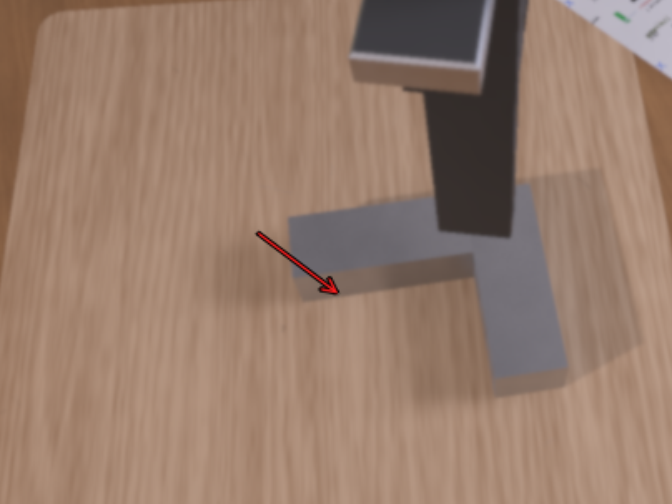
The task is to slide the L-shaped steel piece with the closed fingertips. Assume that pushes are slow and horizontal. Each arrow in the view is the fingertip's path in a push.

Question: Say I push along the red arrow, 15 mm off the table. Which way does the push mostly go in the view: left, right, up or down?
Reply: right

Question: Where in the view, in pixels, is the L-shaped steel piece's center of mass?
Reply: [451, 269]

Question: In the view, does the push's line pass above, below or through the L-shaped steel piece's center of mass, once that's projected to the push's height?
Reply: Below it

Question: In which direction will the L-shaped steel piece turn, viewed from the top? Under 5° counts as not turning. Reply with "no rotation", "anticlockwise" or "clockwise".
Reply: anticlockwise
